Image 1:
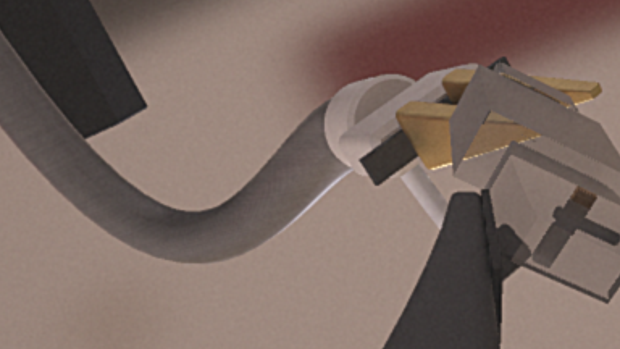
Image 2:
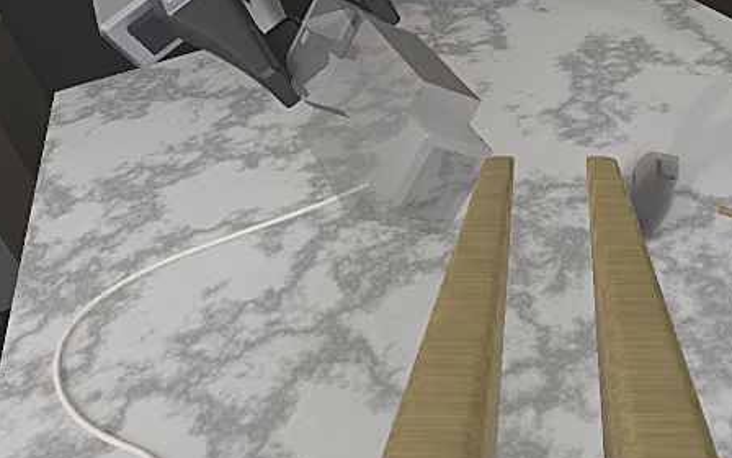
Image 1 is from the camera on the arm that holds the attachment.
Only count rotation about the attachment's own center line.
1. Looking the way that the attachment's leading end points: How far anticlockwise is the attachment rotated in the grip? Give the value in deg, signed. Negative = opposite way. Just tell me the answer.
-27
